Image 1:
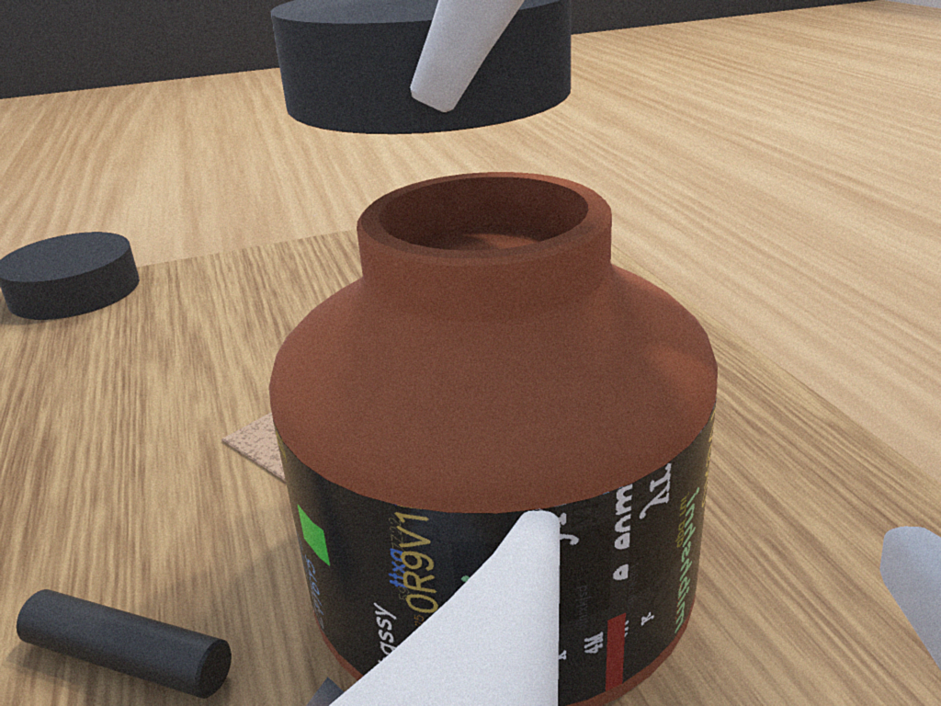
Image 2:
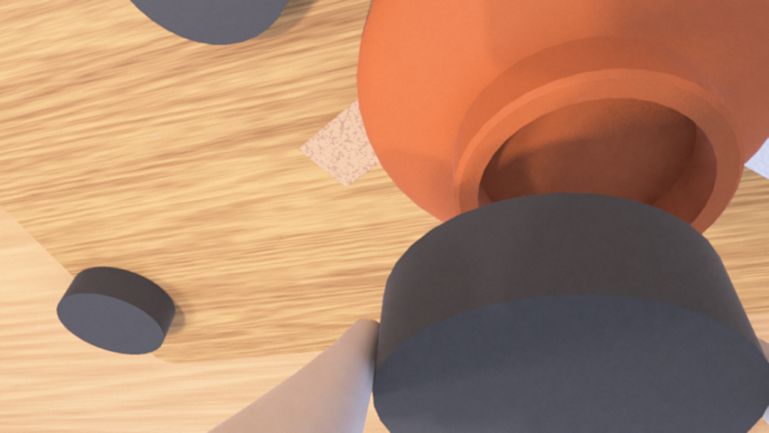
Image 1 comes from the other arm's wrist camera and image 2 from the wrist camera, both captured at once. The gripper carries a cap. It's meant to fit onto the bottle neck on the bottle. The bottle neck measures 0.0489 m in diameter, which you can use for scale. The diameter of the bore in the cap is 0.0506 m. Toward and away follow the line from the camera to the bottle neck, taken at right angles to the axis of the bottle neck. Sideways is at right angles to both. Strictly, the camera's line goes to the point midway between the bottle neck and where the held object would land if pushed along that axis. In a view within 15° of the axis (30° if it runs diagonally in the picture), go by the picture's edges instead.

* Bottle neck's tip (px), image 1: (483, 209)
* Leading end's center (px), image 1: (429, 96)
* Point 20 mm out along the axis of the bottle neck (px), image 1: (477, 103)
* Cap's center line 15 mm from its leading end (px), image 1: (422, 11)
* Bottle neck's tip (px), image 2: (591, 195)
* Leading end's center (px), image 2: (544, 312)
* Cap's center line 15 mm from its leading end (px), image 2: (556, 397)
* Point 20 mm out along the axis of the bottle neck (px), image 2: (614, 283)
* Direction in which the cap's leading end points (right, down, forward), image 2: [0.09, -0.70, 0.71]
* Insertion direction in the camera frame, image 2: [0.09, -0.70, 0.71]
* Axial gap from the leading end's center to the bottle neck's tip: 0.0199 m
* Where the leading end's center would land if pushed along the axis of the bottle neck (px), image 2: (532, 226)
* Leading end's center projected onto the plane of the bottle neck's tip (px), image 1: (437, 197)
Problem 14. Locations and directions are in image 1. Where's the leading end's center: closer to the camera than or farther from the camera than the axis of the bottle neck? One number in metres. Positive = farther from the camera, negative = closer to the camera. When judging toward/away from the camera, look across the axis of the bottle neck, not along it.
0.0087
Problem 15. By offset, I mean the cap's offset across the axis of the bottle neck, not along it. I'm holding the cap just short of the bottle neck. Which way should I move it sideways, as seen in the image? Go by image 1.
Right.
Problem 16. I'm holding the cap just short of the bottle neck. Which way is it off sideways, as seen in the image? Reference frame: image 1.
Left.
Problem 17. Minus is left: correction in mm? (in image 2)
11.3 mm
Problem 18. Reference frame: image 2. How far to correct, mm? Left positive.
-11.3 mm
